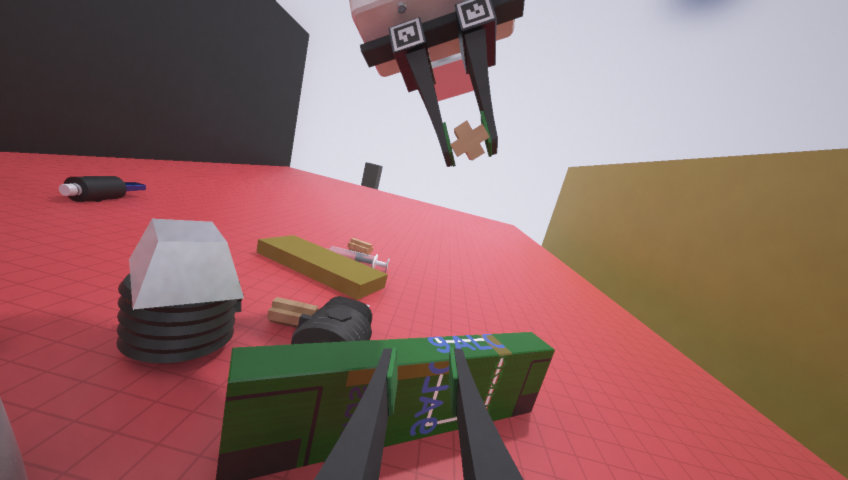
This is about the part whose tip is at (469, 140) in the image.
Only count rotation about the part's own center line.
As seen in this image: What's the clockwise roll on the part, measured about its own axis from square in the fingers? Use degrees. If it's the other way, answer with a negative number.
-17
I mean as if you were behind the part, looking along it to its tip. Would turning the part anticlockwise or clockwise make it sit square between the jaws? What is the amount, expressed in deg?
Anticlockwise, 17°
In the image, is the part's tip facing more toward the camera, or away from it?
Toward
